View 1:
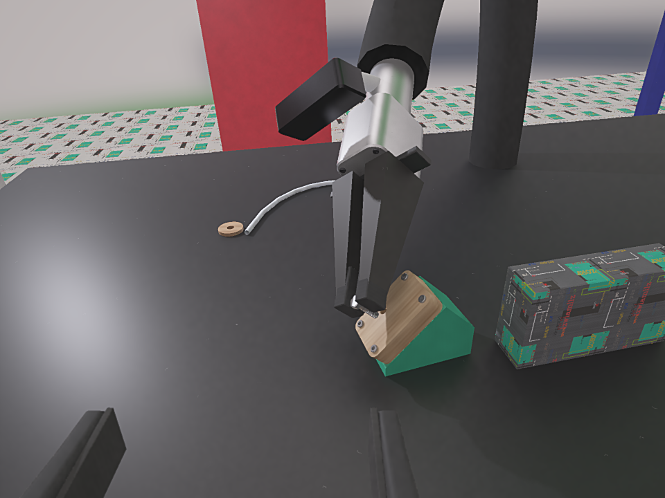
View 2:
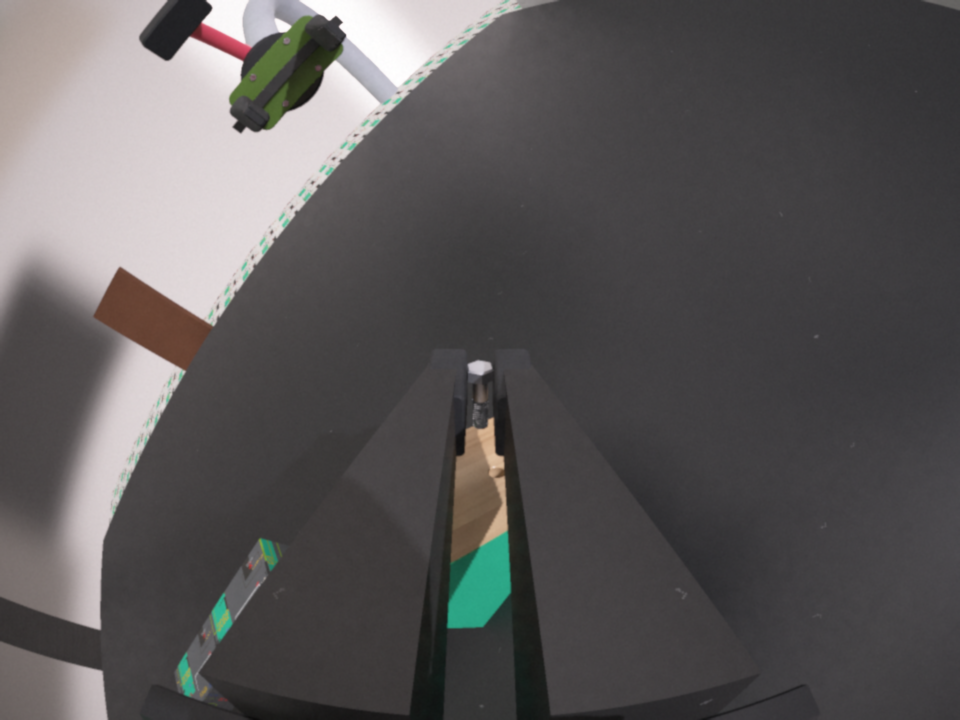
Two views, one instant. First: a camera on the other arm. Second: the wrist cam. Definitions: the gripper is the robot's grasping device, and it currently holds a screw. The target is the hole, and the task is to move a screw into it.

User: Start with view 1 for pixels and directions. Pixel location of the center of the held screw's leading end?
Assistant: (376, 315)
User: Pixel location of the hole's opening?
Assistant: (383, 310)
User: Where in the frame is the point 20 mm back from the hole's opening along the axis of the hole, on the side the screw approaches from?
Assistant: (363, 298)
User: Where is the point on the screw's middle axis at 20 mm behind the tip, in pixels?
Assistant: (356, 302)
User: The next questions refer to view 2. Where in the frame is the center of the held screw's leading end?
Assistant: (480, 425)
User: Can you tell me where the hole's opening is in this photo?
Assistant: (497, 471)
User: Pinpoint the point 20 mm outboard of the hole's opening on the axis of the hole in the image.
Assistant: (498, 420)
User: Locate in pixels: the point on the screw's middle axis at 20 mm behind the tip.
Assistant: (480, 371)
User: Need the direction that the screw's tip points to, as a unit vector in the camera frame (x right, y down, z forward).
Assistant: [0.01, 0.89, 0.46]
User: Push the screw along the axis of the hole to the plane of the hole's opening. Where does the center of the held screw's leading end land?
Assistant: (480, 453)
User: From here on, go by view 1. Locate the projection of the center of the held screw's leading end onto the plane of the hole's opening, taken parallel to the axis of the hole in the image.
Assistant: (387, 322)
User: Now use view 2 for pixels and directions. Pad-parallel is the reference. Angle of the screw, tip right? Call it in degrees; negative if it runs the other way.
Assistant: 1
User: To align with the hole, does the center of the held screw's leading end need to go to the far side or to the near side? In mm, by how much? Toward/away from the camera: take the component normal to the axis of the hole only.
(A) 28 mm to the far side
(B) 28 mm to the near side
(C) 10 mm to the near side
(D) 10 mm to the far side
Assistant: C
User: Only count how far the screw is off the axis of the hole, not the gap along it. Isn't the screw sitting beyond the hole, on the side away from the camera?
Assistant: Yes
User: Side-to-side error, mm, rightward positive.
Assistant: -5 mm
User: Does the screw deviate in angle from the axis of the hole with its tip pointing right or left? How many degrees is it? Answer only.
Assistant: 0°
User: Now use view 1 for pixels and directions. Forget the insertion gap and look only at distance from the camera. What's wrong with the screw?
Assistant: Too close to the camera.
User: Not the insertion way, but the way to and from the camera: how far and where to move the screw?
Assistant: 10 mm farther from the camera
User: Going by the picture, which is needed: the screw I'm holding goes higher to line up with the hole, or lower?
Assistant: higher
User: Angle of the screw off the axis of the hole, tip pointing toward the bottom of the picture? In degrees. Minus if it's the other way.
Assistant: 2
